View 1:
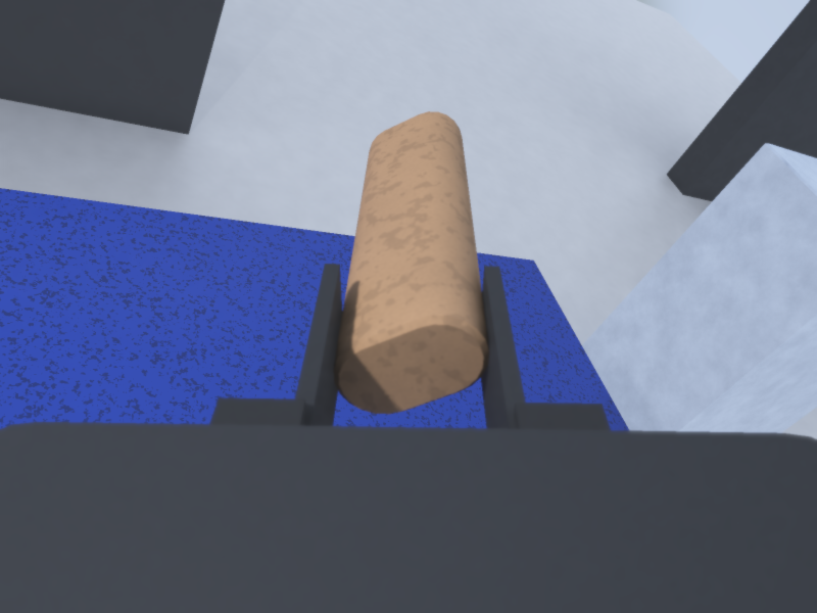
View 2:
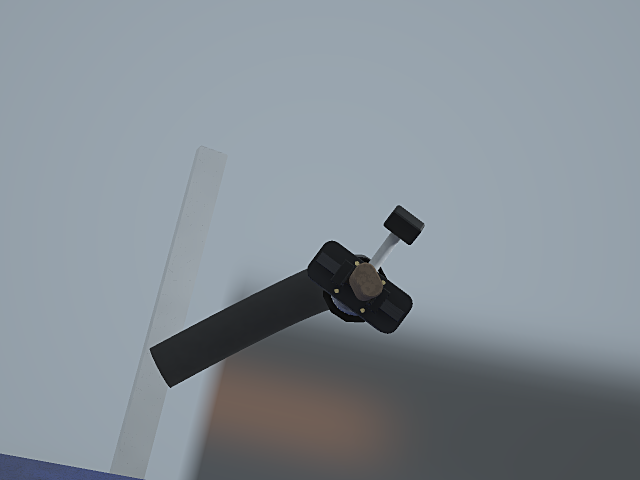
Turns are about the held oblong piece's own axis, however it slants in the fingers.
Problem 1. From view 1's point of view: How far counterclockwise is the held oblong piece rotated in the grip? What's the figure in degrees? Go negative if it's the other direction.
26

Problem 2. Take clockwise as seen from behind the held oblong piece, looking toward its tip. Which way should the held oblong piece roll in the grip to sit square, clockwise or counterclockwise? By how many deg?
Clockwise, 26°
